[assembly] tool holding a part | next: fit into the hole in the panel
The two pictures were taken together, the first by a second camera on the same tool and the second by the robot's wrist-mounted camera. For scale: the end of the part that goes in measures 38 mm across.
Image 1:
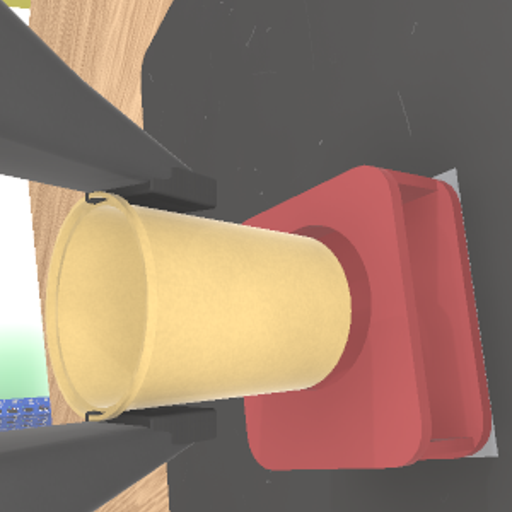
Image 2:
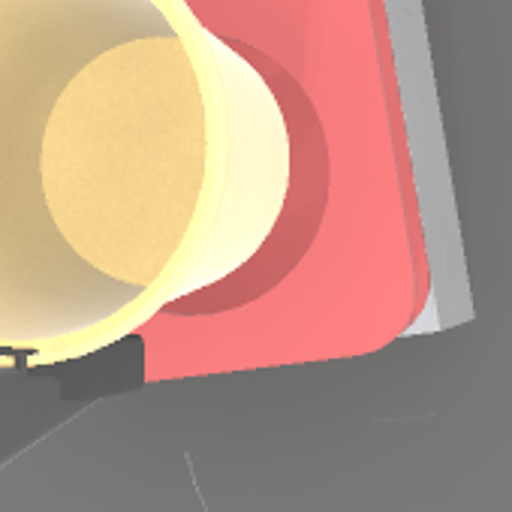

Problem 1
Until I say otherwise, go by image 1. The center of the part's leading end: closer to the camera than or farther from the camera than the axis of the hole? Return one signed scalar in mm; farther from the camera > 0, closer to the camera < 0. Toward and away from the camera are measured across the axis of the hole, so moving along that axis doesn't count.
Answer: -2.5
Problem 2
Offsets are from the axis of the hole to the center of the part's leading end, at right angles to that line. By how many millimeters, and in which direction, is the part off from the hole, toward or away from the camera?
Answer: 2.5 mm toward the camera
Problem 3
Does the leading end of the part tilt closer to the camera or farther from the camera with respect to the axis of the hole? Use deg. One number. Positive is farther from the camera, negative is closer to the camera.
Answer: 0
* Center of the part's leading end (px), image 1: (293, 313)
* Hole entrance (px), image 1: (307, 307)
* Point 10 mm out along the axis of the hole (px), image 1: (278, 306)
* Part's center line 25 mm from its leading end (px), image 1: (212, 310)
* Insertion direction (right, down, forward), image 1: [0.83, 0.00, 0.56]
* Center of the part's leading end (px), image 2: (159, 162)
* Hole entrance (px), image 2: (187, 174)
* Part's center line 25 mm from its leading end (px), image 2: (103, 155)
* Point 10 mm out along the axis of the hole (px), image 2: (169, 172)
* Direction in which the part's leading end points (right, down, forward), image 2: [0.33, 0.00, 0.94]
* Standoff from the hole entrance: 7.0 mm
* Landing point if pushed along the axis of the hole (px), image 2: (172, 163)
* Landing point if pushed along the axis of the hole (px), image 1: (314, 313)
